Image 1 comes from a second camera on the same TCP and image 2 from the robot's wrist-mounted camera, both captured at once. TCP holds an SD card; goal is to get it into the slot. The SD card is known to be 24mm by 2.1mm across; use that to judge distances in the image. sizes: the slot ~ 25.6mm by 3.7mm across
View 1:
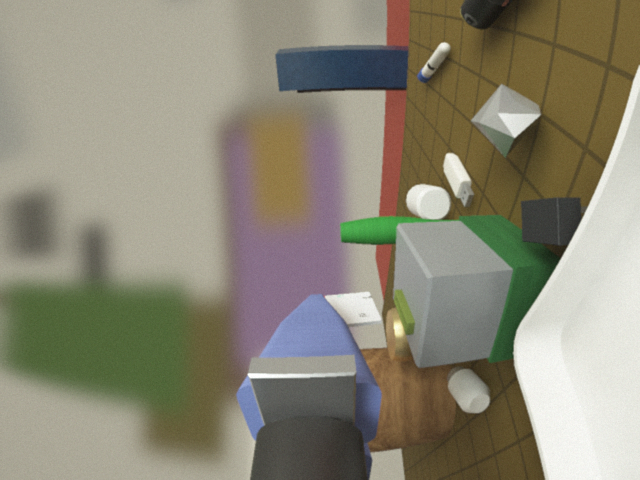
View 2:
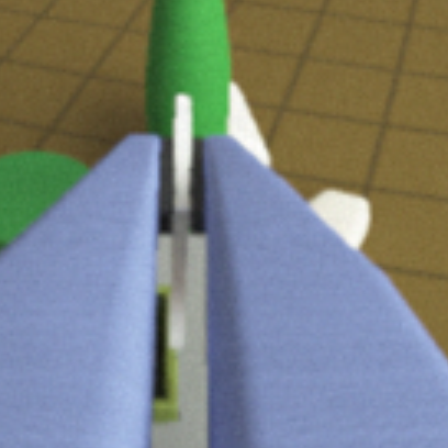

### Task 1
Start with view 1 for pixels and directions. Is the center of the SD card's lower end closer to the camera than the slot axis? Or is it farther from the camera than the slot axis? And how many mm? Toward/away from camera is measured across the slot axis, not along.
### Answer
Closer, 2.6 mm
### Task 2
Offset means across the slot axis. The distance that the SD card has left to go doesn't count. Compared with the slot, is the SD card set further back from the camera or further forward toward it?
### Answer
Further forward
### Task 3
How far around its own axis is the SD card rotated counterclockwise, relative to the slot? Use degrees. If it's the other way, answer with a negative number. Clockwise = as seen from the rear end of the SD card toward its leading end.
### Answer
-1.8
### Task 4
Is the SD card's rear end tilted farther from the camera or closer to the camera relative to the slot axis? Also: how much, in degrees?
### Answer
Closer, 6.4 deg
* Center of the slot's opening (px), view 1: (399, 311)
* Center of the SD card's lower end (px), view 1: (375, 306)
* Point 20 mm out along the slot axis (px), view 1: (360, 314)
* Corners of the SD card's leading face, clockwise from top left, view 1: (369, 291), (381, 320), (381, 323), (369, 295)
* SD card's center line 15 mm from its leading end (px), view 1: (345, 309)
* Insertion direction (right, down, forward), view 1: [1.00, -0.05, -0.02]
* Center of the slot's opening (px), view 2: (153, 342)
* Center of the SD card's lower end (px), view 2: (176, 290)
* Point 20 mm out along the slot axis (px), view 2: (151, 257)
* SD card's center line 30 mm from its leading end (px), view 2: (182, 159)
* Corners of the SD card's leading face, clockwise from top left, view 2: (171, 236), (183, 237), (182, 349), (169, 348)
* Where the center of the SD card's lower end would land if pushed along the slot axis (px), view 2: (177, 343)
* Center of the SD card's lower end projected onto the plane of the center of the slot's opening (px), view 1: (400, 304)
